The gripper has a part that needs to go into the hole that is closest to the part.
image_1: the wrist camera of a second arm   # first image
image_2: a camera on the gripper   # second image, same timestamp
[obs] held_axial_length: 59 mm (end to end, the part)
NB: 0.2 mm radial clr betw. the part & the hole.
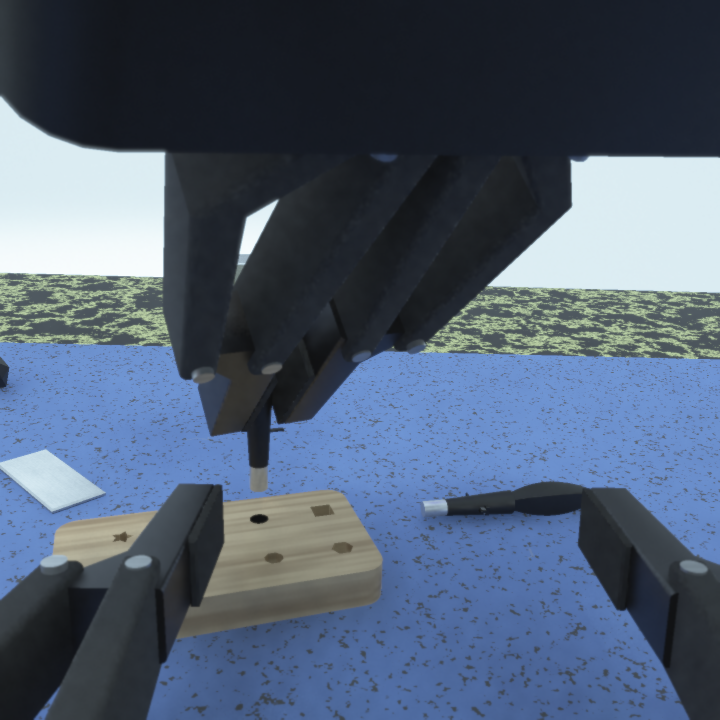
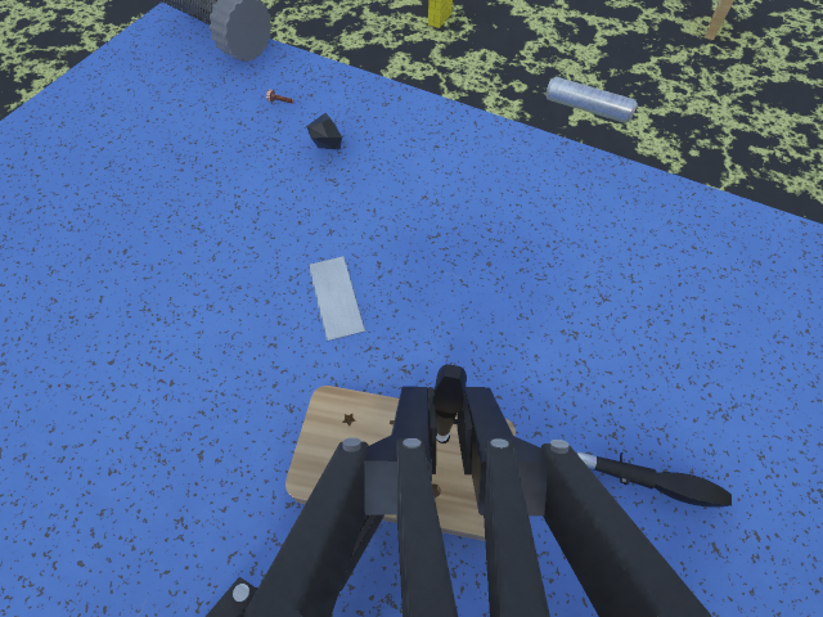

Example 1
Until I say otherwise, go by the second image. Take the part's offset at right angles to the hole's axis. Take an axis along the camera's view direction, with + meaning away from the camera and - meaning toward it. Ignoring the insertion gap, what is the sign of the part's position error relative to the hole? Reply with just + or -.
-
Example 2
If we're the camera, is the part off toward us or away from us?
toward us
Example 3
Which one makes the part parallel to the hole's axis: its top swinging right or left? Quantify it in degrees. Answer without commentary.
0°
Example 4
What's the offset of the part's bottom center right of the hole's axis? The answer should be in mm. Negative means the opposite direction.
-0.5
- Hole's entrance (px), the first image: (259, 518)
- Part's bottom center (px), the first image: (258, 488)
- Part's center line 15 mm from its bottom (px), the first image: (258, 439)
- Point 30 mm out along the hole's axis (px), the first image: (258, 424)
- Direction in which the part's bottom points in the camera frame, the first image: [-0.04, 0.95, 0.32]
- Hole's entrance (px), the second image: (442, 436)
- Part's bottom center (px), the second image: (441, 434)
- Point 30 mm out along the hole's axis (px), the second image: (447, 411)
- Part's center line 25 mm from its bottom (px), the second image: (445, 412)
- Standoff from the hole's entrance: 11.7 mm
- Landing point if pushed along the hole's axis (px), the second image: (440, 443)
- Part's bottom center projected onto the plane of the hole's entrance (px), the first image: (259, 524)
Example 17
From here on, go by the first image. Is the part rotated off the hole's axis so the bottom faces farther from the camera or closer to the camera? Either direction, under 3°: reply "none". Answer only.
none
